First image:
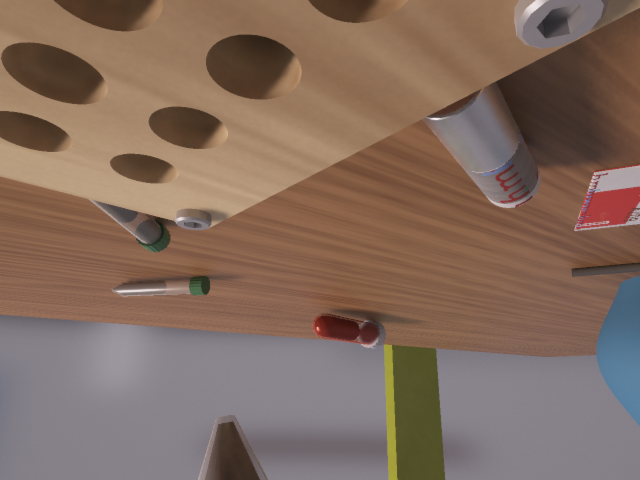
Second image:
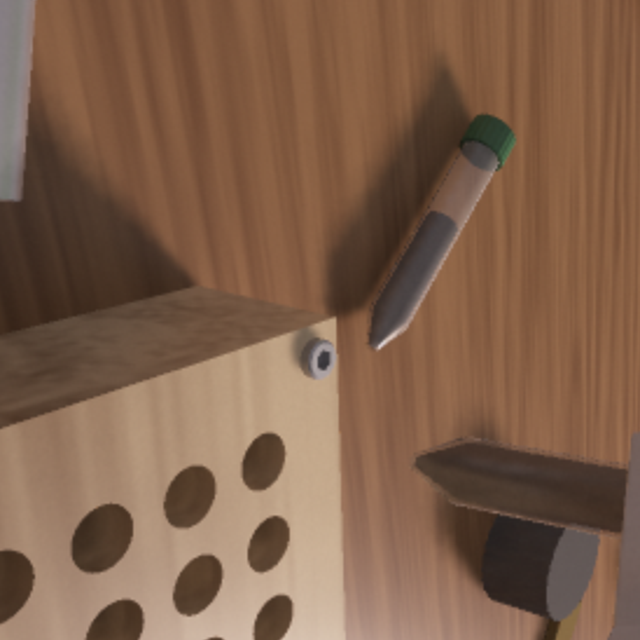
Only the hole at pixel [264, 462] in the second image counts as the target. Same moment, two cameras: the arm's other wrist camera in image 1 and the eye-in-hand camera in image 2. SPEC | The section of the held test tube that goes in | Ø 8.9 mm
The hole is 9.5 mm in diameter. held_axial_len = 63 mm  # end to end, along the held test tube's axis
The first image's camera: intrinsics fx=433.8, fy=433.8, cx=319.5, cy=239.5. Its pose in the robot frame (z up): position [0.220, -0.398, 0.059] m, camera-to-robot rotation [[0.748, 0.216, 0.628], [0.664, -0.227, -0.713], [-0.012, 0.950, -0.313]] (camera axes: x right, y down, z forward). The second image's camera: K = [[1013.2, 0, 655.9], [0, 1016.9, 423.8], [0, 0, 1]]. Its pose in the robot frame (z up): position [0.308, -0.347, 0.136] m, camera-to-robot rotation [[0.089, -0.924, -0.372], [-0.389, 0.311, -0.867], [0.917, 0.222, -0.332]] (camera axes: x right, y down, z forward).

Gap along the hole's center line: 34 mm
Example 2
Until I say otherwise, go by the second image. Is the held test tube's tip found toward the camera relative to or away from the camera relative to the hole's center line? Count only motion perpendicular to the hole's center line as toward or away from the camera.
Toward
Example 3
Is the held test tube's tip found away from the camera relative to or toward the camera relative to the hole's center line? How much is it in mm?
Toward, 13 mm
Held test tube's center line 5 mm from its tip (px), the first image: (229, 459)
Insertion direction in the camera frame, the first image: [0.01, -0.95, 0.31]
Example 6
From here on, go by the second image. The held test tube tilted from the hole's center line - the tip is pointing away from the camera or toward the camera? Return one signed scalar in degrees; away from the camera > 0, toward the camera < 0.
9
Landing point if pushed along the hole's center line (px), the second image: (219, 406)
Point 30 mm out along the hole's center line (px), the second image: (426, 510)
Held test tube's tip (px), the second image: (415, 461)
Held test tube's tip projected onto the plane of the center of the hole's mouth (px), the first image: (243, 176)
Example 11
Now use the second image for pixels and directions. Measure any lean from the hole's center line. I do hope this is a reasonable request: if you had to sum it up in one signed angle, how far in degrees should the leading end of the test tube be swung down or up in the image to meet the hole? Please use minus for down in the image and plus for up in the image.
+3°
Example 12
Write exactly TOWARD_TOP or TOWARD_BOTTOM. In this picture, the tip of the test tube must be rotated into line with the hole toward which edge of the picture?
TOWARD_TOP
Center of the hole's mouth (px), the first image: (145, 169)
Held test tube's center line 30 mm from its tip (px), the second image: (606, 498)
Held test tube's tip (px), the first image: (225, 416)
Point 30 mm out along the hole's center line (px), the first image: (112, 383)
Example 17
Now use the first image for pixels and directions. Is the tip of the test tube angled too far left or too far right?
Too far left
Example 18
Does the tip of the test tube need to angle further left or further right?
Further right
